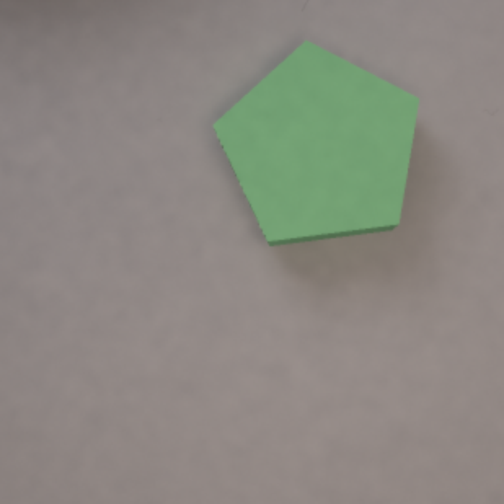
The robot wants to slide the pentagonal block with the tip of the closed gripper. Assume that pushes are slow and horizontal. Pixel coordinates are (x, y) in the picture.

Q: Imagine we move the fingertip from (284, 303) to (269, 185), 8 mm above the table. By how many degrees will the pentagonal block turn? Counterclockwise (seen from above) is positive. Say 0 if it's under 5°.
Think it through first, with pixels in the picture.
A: In the picture, it goes mostly up.
The center of mass is at (320, 150).
The push's line passes left of the center of mass.
Pushing up, left of the center of mass, turns it clockwise.
Answer: -22
